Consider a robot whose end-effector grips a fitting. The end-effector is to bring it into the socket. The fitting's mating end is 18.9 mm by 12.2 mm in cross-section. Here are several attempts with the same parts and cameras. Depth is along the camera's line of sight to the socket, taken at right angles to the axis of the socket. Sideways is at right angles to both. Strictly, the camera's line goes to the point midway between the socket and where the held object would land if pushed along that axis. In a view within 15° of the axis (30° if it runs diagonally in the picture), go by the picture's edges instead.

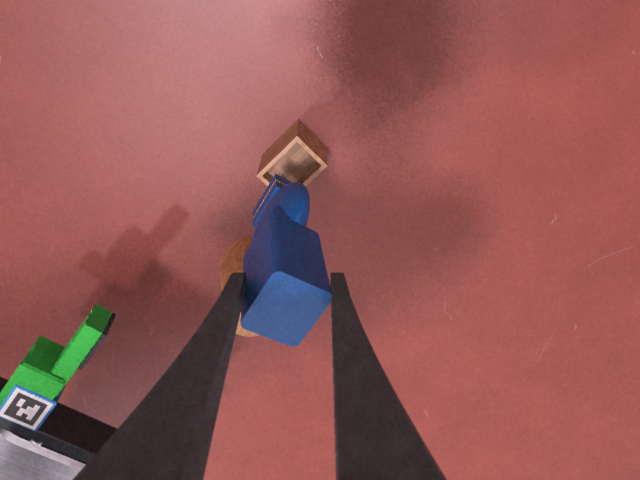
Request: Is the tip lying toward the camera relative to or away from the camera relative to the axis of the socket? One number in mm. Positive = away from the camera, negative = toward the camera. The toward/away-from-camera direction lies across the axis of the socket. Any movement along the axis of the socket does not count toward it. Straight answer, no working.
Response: 6
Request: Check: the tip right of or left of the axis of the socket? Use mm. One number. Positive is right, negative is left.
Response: -5
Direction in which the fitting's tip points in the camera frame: [-0.11, -0.52, 0.85]
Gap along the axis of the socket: 20 mm

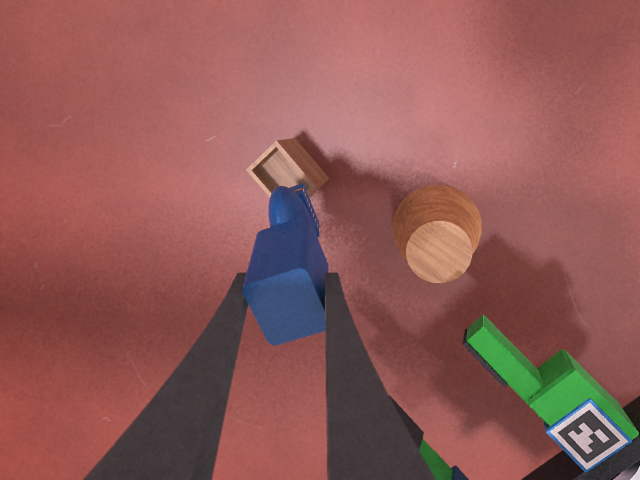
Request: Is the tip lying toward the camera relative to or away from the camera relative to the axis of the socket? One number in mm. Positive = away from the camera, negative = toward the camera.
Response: -3
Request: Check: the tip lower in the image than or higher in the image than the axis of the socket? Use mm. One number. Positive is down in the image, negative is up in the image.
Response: 14
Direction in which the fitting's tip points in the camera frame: [0.00, -0.46, 0.89]
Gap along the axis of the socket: 8 mm

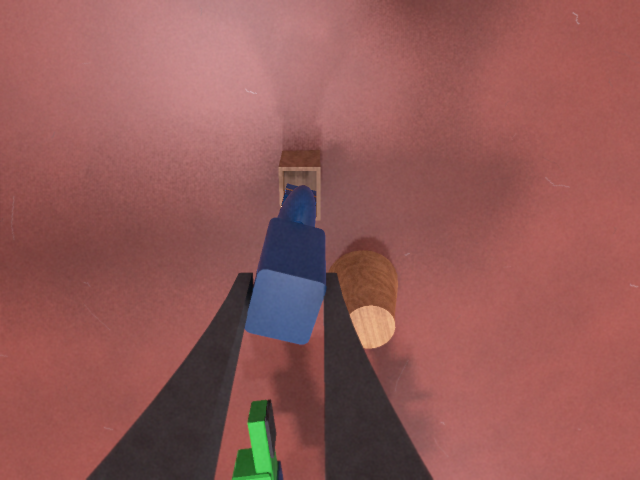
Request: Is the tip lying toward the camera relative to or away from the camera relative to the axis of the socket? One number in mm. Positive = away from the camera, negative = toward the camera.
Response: -2
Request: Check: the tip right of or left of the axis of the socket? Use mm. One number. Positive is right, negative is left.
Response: -1
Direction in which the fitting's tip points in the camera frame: [0.00, -0.46, 0.89]
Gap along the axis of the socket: 22 mm

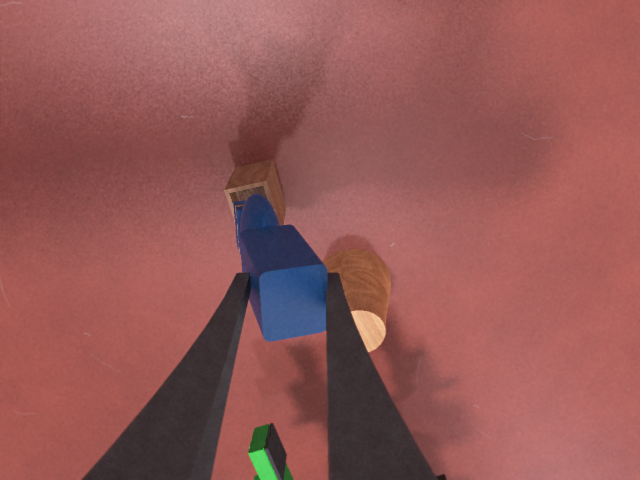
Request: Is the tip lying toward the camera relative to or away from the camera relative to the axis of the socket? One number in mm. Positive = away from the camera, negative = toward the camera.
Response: -1
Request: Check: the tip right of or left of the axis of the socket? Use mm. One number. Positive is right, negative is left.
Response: 0
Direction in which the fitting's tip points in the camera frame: [-0.30, -0.36, 0.88]
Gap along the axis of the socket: 11 mm

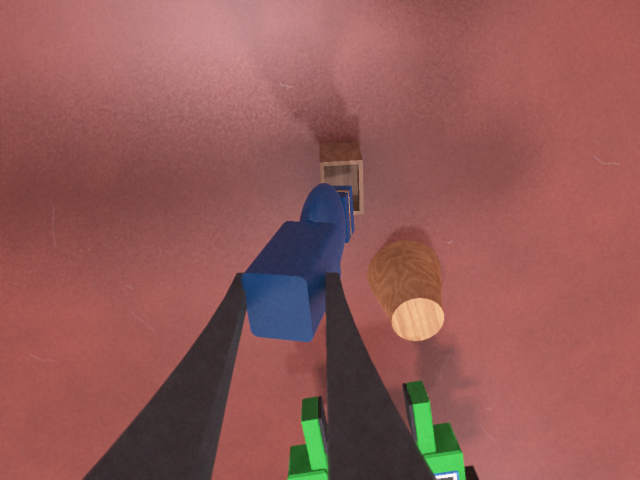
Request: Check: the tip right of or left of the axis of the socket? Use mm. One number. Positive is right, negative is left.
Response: -2
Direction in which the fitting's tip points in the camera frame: [0.27, -0.46, 0.84]
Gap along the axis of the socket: 20 mm

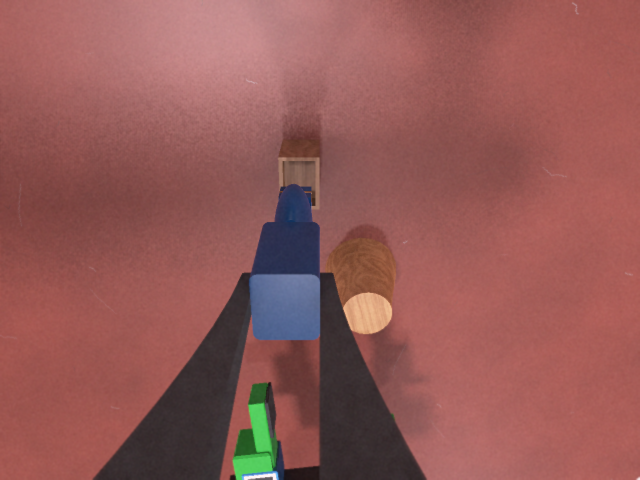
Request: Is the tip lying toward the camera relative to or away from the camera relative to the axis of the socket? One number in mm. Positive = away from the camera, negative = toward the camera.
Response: 0
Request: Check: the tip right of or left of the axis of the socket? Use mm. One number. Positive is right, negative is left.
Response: 0
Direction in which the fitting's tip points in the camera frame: [0.00, -0.46, 0.89]
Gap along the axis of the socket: 28 mm

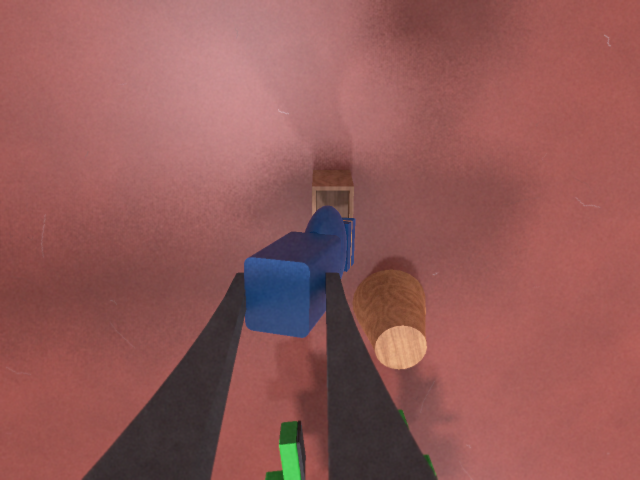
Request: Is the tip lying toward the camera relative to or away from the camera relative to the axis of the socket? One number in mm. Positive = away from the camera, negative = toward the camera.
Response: 4
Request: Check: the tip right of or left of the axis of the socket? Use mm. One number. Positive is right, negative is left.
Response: 2
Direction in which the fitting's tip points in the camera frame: [0.28, -0.24, 0.93]
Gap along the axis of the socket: 21 mm
